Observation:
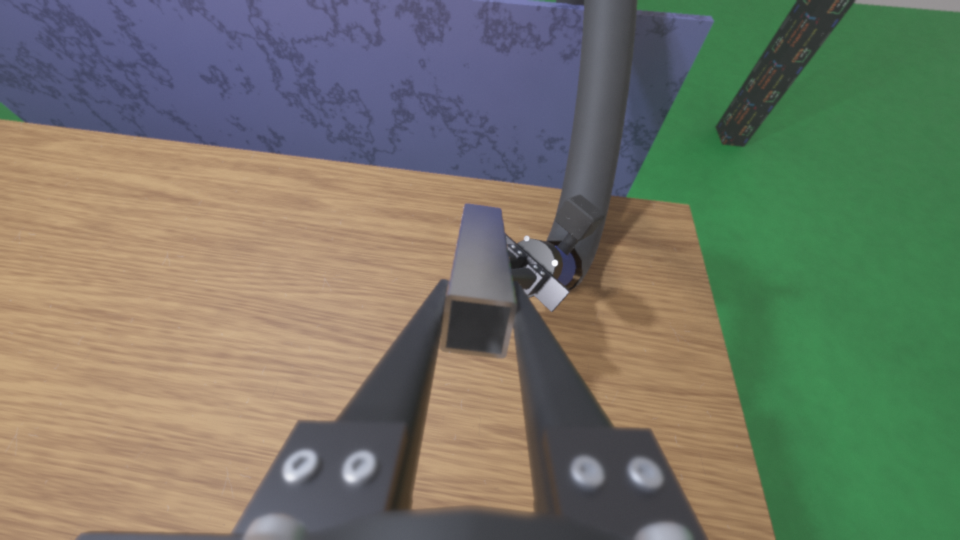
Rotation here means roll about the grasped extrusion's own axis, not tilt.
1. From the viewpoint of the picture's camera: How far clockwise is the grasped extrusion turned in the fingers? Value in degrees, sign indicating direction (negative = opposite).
6
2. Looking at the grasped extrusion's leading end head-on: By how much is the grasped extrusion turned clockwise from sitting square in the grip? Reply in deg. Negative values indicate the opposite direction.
-6
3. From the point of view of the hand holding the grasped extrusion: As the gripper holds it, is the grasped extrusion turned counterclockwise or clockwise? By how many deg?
clockwise, 6 degrees
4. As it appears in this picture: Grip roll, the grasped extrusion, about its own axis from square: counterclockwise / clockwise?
clockwise
